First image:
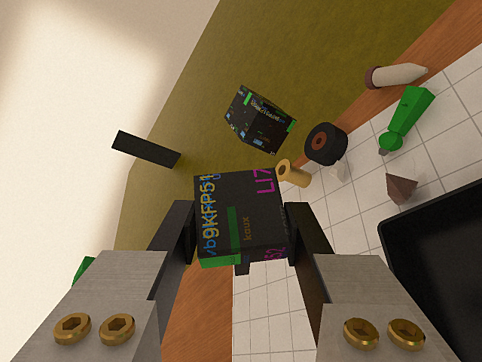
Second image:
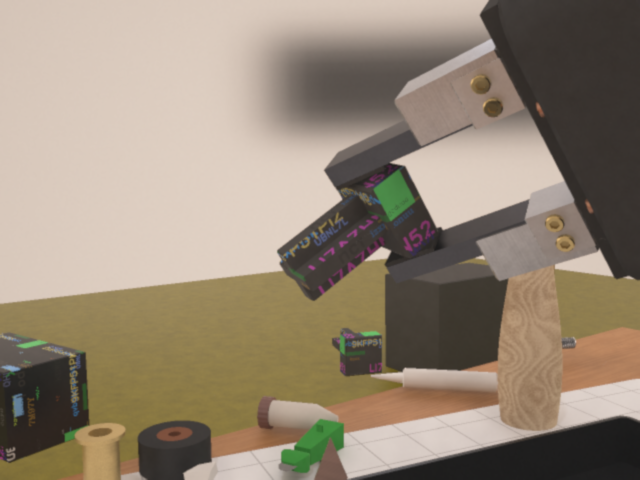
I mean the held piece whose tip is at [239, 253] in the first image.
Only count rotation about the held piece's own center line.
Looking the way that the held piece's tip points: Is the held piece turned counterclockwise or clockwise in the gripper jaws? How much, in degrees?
counterclockwise, 8°
